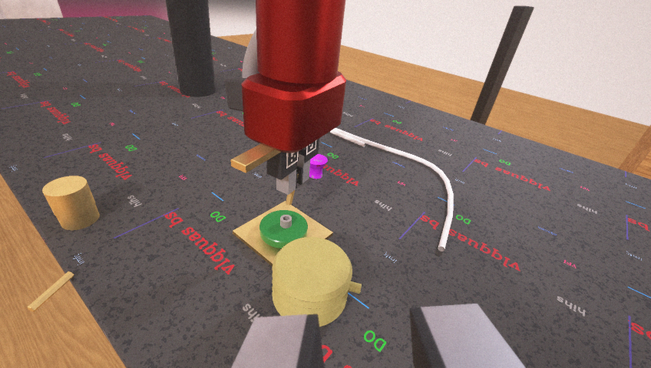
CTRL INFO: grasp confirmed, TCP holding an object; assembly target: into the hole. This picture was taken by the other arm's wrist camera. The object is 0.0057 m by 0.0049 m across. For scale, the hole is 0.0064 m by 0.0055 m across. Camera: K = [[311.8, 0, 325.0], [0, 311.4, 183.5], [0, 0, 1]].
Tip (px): (288, 203)
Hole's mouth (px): (286, 218)
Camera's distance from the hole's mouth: 30.0 cm
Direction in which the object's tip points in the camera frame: [-0.24, 0.84, 0.49]
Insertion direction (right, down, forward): [-0.10, 0.82, 0.57]
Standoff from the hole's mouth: 19.6 mm
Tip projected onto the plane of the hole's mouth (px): (288, 219)

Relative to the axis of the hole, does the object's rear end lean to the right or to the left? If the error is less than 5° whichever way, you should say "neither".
Right

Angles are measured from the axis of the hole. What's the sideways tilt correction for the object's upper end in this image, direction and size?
Left, 9°

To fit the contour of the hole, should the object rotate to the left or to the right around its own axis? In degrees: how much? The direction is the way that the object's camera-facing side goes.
Hard to tell from this view: probably between 8° left and 50° right. I'd look again from closer, or from another side.

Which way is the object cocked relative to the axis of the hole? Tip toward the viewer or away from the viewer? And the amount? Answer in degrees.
Hard to tell from this view: probably between 28° toward and 3° away. A closer look or another angle would help.
